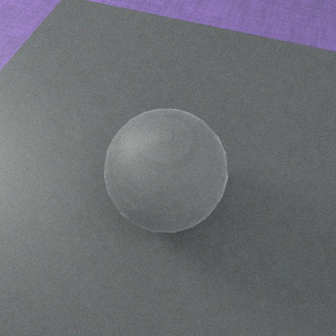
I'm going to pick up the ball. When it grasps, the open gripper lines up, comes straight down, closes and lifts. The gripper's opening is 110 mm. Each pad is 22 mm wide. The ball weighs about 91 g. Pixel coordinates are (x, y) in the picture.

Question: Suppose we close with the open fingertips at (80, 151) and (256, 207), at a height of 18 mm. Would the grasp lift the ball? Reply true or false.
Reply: true
